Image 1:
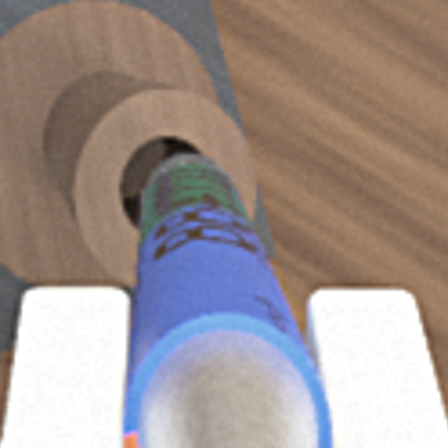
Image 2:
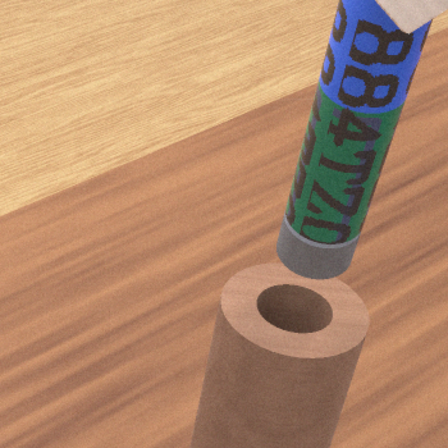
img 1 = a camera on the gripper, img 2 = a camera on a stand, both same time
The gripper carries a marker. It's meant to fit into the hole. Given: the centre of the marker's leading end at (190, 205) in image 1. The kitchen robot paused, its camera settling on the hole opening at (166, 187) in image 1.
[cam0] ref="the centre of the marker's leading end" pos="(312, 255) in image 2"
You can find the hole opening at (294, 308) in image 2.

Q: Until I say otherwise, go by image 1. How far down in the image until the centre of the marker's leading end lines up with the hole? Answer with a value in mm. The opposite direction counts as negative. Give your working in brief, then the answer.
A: Leading end at (190, 205), hole at (166, 187)
Gap along the axis ≈ 11.9 mm
Pushed straight in, it lands at (174, 192)
Its miss has a component of 5.3 px down in the image
Scale that way ≈ 7.25 px/mm
Offset = 5.3 / 7.25 = 0.7 mm
=> -0.7

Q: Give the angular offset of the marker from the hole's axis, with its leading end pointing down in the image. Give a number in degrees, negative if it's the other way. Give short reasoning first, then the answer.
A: Leading end at (190, 205)
50 mm back along its center line: (208, 315)
If it were straight, that would be at (302, 297)
The difference has a component of 15.9 px down in the image
At about 12.57 px/mm, that's 15.9 / 12.57 = 1.3 mm
Its tail end leans asin(1.3 / 50) = 1° that way, so its leading end points up in the image
=> -1

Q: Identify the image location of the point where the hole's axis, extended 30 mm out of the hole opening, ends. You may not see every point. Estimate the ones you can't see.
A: (211, 224)

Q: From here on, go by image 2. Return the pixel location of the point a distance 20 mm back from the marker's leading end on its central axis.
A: (337, 173)

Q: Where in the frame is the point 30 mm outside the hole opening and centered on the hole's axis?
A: (330, 172)

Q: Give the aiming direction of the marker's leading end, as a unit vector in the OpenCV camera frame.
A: [-0.04, 0.60, 0.80]

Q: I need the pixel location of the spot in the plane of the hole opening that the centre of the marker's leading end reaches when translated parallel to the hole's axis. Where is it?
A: (299, 305)

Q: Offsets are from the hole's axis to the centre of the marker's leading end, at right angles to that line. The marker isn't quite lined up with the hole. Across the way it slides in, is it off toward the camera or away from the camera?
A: away
